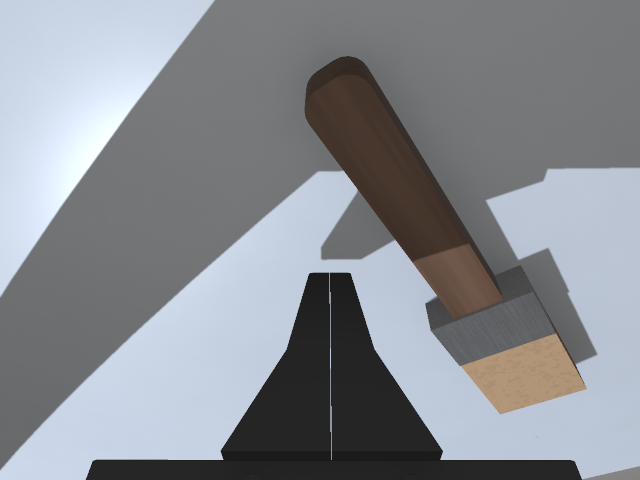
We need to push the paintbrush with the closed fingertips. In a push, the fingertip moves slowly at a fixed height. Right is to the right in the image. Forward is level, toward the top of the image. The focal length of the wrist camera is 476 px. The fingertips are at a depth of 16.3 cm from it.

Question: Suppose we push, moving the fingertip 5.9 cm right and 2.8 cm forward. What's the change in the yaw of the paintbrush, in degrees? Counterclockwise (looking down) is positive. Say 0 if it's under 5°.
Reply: -30
